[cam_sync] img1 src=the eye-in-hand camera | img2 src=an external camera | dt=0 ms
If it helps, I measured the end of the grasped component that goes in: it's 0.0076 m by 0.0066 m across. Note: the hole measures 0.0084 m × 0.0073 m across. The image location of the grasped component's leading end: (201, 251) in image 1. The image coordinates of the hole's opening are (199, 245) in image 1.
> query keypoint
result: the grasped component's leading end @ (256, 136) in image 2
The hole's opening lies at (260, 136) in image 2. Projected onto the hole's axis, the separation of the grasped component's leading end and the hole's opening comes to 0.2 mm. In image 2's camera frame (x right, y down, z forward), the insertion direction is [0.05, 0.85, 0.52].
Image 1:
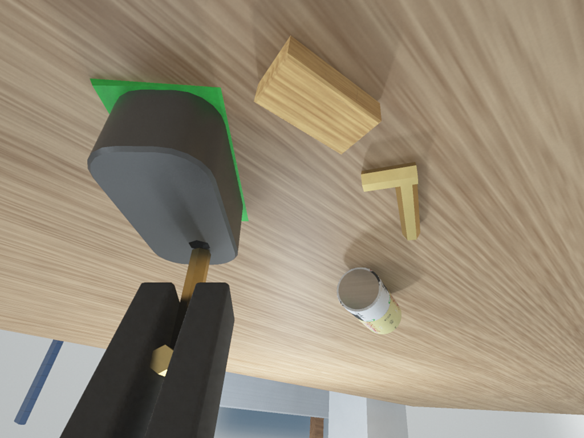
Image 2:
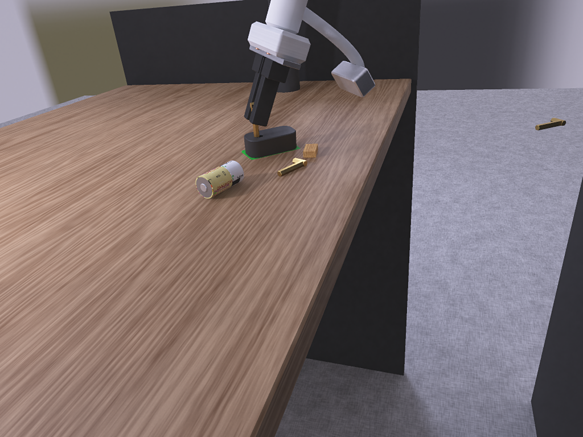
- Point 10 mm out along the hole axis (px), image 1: (194, 269)
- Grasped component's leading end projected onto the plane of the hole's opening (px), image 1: (202, 250)
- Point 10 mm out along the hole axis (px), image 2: (259, 128)

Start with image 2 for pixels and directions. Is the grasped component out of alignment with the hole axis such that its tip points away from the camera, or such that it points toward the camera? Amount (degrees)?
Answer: Toward, 1 degree
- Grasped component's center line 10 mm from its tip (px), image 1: (196, 275)
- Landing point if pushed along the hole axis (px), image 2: (256, 136)
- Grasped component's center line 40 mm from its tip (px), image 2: (253, 106)

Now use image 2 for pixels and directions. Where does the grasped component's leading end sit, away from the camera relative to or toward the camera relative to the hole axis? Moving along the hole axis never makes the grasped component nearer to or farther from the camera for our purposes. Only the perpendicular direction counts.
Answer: Toward

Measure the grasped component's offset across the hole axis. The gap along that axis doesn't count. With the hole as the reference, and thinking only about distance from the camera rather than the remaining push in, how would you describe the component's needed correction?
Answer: Further from the camera

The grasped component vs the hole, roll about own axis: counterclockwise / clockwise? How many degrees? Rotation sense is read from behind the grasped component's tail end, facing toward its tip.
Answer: 0 degrees

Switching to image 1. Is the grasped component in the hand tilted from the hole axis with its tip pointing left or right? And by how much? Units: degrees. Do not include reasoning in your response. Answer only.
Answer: Right, 2 degrees
